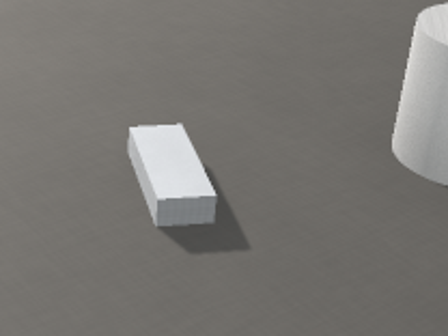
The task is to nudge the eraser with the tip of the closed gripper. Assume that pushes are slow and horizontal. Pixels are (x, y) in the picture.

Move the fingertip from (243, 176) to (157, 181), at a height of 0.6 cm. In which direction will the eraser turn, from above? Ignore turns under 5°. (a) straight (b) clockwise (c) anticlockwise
b
